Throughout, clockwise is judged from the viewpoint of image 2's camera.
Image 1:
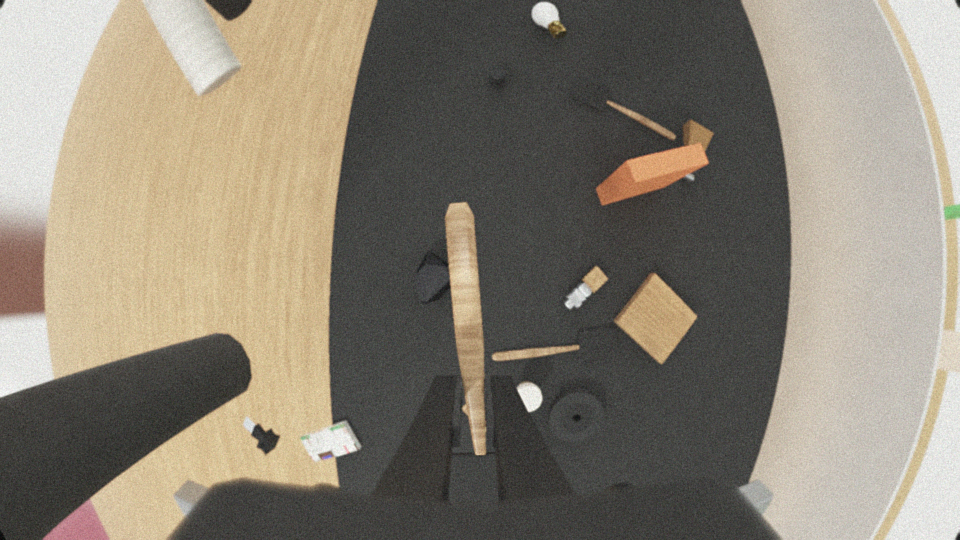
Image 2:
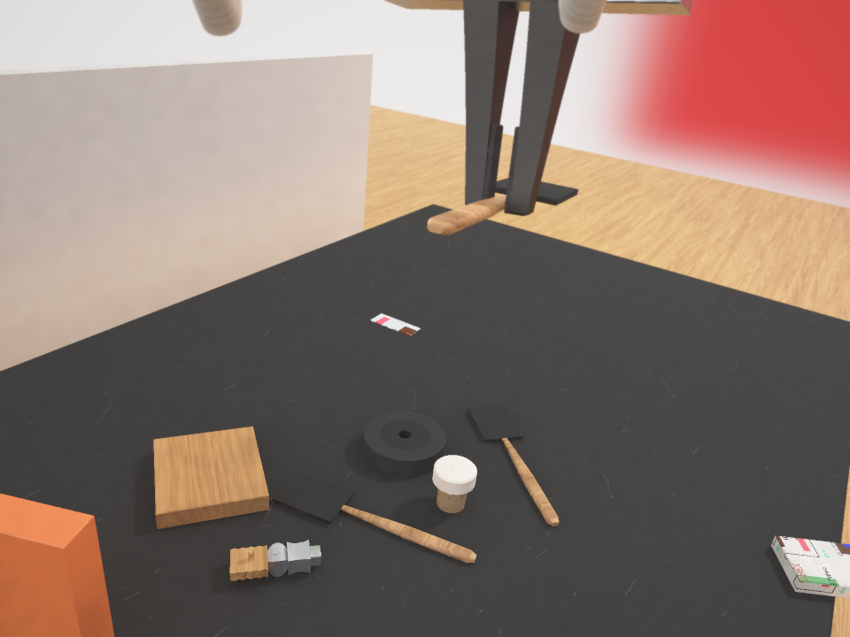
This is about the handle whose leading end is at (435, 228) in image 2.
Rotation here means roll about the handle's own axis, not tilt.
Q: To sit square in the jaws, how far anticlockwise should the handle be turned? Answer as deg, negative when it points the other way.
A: 4
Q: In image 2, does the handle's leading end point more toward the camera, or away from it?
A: toward
